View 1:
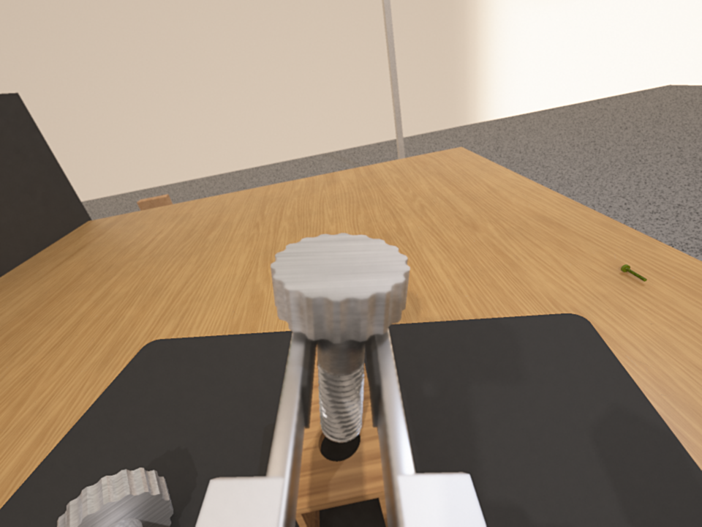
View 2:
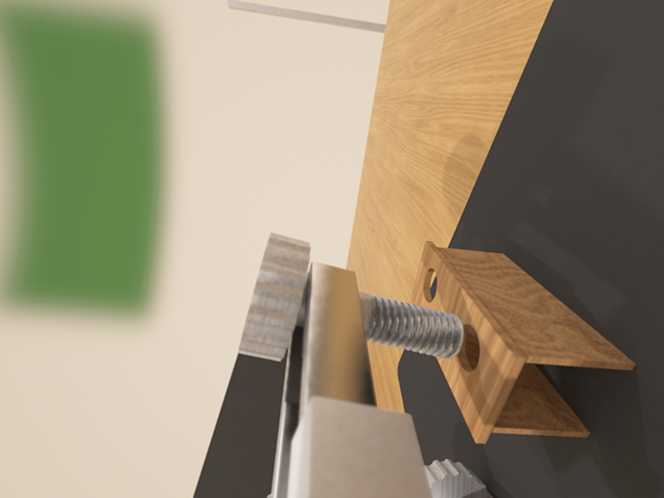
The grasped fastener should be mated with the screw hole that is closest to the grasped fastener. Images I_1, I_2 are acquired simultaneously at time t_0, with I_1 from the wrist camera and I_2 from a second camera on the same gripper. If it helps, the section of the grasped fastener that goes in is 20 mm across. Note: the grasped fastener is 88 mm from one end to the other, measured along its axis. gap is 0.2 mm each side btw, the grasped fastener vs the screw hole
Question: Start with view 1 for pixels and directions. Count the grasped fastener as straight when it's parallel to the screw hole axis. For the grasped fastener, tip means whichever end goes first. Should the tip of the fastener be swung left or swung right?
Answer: It should be swung right.

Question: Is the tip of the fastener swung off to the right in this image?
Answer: No.

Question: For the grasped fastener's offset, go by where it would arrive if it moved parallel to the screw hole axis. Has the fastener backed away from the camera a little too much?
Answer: Yes

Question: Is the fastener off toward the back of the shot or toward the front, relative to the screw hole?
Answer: Toward the back

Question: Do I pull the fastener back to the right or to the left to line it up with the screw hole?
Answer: left
